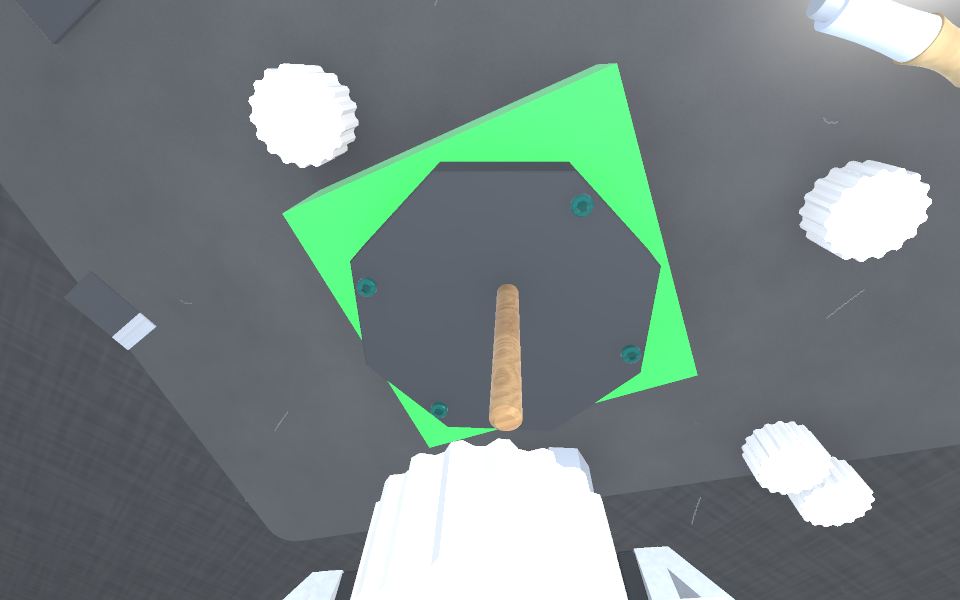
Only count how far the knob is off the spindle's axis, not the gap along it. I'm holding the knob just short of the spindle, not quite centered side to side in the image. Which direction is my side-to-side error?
Leftward.
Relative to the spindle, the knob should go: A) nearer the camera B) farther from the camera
B
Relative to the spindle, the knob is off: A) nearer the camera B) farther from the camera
A
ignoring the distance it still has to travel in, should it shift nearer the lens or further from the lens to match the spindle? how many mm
further from the lens, 4.2 mm
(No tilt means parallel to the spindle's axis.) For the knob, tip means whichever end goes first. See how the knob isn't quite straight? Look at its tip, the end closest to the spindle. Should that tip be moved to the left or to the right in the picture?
Right
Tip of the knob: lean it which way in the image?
Right
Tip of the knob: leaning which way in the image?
Left
